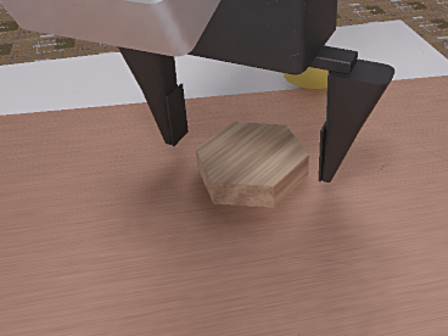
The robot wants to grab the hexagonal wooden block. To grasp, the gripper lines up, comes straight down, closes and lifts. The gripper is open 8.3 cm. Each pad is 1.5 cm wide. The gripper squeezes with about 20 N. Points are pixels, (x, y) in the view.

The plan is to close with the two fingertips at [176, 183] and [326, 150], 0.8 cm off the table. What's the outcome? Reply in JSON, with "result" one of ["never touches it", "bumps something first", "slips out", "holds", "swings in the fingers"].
{"result": "holds"}
